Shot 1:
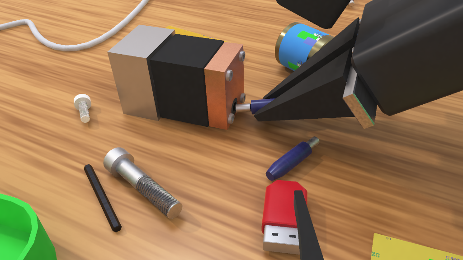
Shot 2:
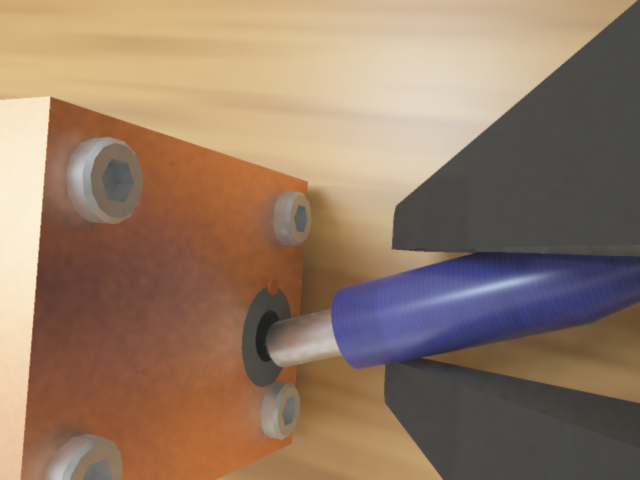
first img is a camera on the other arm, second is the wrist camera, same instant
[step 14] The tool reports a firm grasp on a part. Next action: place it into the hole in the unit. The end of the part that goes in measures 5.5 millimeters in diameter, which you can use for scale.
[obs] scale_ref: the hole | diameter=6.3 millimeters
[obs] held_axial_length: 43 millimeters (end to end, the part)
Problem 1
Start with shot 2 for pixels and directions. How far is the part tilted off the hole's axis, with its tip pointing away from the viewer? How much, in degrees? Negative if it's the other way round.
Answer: 8

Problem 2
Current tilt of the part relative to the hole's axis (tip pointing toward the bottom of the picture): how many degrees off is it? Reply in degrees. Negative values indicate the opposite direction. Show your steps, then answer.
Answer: Tip at (275, 345)
30 mm back along its center line: (516, 290)
If it were straight, that would be at (531, 376)
The difference has a component of 82.1 px toward the top of the picture
At about 9.92 px/mm, that's 82.1 / 9.92 = 8.3 mm
Its tail end leans asin(8.3 / 30) = 16° that way, so its tip points toward the bottom of the picture
So: 16

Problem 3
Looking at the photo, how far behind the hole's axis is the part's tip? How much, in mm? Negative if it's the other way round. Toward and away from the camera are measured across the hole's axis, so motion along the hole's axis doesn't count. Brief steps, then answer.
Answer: Shot 2: tip at (275, 345), hole at (268, 335)
Shot 1: tip at (234, 108), hole at (234, 106)
Let g be the gap along the axis, d the offset away from shot 2's camera, and s the offset downward in shot 2
s ≈ 1.1 mm
In shot 2 it looks 1.0 mm out along the axis: 0.88 g + 0.48 d = 1.0
In shot 1 it looks 1.1 mm across the axis (down is positive): 0.86 d + 0.52 s = 1.1
Solving: g = 0.8 mm, d = 0.6 mm
So: 0.6

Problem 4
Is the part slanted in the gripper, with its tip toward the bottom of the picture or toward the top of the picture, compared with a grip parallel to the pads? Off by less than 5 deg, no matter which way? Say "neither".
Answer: down
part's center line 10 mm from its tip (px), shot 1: (250, 107)
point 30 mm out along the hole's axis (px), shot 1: (278, 115)
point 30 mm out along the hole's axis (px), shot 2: (523, 364)
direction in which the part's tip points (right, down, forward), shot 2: [-0.84, 0.26, 0.48]
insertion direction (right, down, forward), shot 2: [-0.91, -0.04, 0.42]
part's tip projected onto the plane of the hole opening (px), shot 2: (269, 345)
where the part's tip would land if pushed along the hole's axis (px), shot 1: (233, 108)
